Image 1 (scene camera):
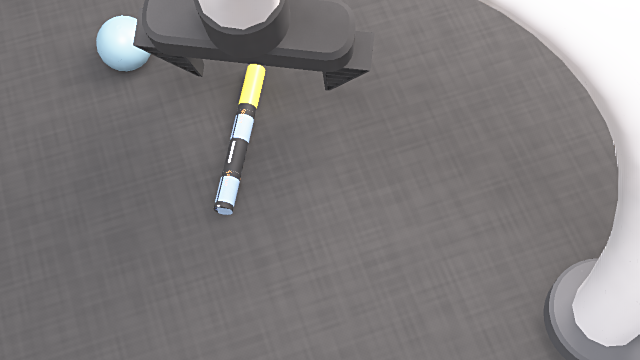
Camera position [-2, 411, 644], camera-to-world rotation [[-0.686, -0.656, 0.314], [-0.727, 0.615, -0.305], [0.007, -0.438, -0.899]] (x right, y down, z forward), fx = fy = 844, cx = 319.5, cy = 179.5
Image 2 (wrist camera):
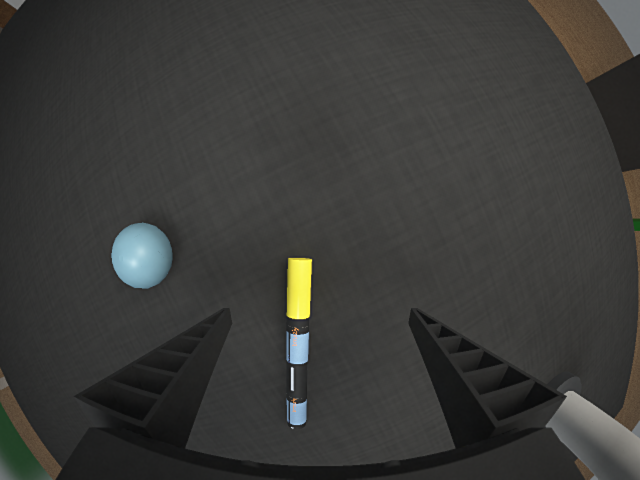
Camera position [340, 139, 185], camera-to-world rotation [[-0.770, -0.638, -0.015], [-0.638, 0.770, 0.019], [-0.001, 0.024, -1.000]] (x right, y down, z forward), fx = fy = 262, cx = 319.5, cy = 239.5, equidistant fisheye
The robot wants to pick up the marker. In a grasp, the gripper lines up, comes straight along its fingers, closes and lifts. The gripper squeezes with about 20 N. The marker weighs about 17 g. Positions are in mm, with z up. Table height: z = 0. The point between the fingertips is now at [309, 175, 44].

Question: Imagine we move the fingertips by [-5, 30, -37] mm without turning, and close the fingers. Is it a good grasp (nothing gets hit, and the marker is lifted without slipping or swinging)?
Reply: Yes
